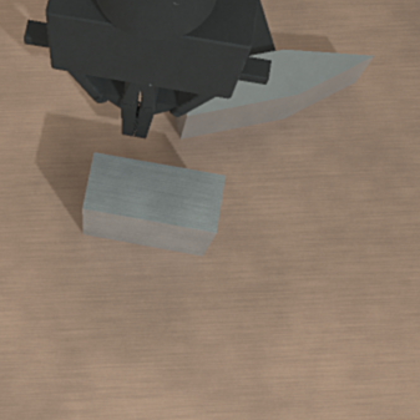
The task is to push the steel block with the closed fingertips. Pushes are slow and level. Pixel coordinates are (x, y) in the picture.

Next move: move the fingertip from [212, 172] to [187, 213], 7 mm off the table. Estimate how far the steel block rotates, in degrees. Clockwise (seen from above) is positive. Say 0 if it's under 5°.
10
